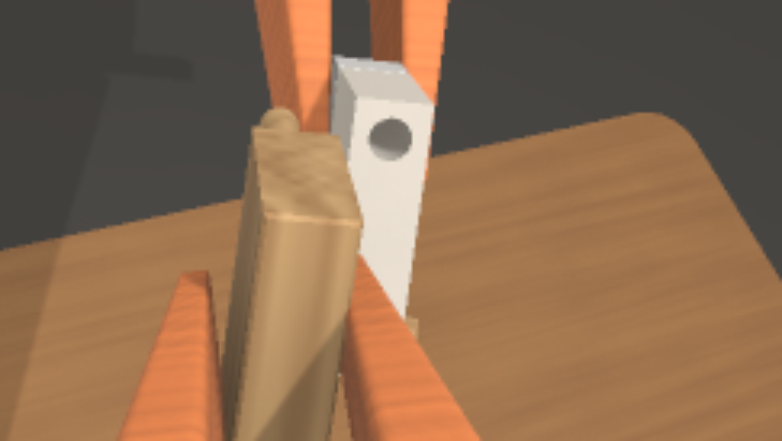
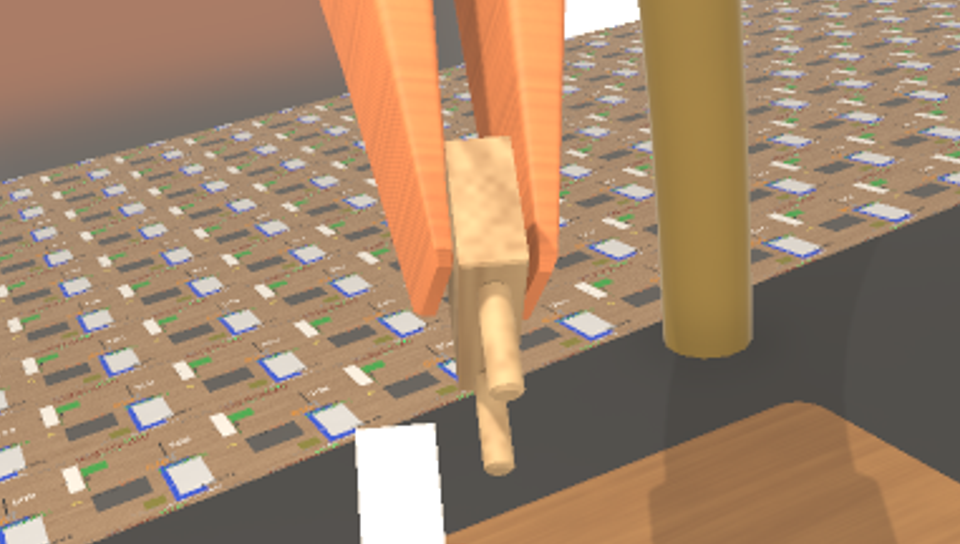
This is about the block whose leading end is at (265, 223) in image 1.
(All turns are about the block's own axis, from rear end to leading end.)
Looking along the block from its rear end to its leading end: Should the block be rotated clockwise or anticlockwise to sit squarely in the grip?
Anticlockwise
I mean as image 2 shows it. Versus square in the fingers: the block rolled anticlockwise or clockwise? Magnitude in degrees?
Anticlockwise, 12.5°
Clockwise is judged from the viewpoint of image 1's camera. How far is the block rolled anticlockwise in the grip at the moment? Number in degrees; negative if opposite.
-12.5
